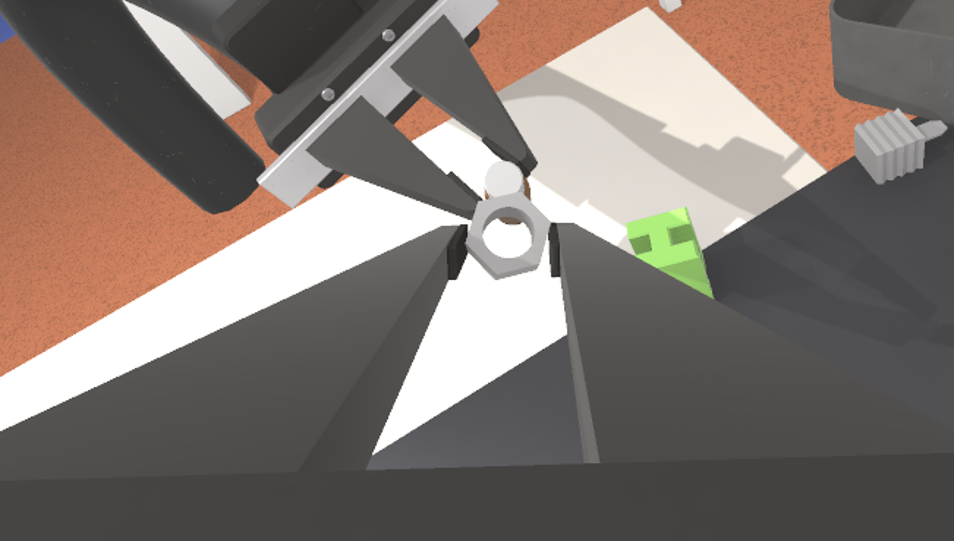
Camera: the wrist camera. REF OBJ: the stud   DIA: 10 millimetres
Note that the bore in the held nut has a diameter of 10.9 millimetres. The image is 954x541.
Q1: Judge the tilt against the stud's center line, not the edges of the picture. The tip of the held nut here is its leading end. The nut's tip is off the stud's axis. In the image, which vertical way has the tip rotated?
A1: Down
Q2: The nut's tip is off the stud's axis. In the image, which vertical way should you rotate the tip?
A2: Up
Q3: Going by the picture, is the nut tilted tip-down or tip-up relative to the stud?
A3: tip-down
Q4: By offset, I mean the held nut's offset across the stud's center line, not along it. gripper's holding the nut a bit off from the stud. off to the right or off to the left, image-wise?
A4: to the right
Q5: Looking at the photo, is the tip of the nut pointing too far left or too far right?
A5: It's pointing too far left.
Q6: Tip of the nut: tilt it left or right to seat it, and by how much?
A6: Right by 4.8°
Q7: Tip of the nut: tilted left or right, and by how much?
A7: Left by 4.8°
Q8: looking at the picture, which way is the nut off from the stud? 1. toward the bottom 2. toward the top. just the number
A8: 1
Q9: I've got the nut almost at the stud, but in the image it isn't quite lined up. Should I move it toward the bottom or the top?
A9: top
